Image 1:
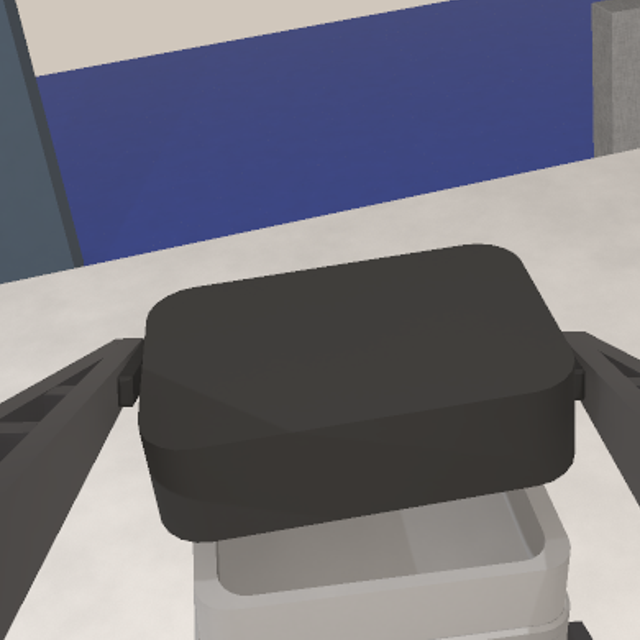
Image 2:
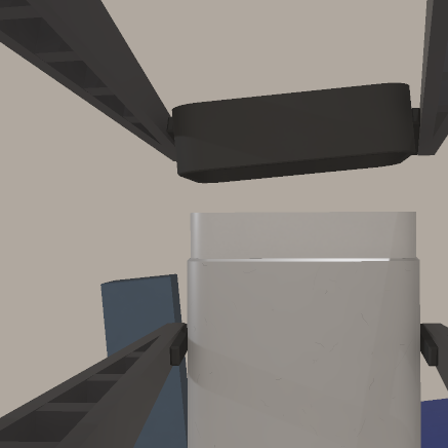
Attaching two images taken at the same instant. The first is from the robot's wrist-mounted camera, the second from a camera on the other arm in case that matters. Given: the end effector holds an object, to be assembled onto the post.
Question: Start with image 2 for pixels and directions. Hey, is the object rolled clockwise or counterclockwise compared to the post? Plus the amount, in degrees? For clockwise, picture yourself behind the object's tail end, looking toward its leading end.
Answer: clockwise, 1.1 degrees

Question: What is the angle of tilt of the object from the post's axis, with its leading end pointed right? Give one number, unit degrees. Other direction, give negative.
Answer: 5.0

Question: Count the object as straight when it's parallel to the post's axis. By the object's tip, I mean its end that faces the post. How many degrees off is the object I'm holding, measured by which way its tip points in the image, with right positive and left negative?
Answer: 5.0°

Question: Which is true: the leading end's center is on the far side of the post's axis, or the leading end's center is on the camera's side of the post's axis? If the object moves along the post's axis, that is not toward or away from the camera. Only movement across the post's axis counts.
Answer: far side

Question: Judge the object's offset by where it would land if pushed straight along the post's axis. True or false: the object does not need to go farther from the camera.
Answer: True

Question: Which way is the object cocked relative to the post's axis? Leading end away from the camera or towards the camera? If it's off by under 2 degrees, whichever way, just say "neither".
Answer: neither

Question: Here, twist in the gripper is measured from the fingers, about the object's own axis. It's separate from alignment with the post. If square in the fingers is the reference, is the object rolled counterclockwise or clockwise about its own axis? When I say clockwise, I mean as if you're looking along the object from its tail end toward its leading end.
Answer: counterclockwise
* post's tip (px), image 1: (371, 501)
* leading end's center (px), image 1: (356, 422)
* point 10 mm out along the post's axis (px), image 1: (370, 447)
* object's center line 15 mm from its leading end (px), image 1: (346, 336)
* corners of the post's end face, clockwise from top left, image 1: (191, 446), (510, 412), (581, 565), (194, 614)
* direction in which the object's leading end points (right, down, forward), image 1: [0.11, 0.89, 0.43]
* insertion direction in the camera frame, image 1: [0.02, 0.90, 0.43]
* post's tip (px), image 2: (302, 213)
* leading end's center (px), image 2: (297, 169)
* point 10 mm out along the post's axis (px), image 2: (302, 172)
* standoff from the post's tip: 11 mm
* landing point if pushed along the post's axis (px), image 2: (297, 213)
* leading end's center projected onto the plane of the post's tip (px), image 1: (357, 482)

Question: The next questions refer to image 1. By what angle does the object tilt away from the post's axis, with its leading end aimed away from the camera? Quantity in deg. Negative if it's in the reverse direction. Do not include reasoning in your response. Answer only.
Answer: 0.7

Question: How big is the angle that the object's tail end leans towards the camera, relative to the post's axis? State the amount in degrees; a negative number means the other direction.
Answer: 0.7

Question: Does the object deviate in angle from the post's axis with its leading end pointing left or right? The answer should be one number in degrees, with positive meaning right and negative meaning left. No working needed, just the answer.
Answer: 5.0

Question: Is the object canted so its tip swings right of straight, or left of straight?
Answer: Right

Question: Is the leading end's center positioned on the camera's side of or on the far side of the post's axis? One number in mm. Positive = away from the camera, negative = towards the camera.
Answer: 4

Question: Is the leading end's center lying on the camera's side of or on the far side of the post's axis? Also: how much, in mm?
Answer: far side, 4 mm
